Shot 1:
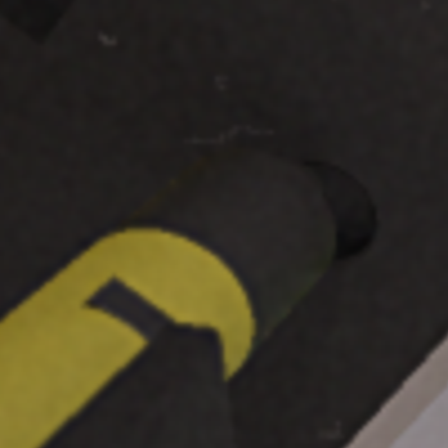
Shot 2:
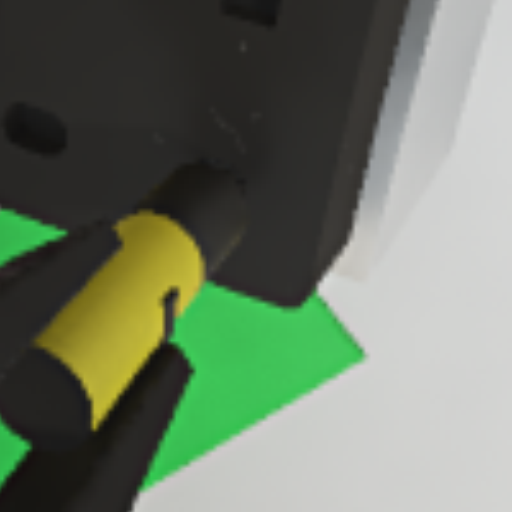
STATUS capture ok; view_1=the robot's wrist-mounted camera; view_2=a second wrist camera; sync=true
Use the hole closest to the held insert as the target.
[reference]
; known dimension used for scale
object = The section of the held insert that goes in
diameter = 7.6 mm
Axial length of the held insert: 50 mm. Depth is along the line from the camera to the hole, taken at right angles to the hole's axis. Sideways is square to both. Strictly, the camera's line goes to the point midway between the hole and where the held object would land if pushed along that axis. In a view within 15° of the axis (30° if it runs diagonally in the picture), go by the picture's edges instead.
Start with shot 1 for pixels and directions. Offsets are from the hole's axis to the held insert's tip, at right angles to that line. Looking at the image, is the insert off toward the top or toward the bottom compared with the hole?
It's off toward the top of the image.

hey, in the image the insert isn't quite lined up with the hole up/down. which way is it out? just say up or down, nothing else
up

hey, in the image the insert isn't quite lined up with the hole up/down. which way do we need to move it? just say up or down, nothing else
down

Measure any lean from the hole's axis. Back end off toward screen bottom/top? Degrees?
Toward screen bottom, 2°

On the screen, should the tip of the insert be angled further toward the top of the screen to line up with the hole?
No

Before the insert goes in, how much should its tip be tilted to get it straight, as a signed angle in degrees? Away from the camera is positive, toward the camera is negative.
-2°
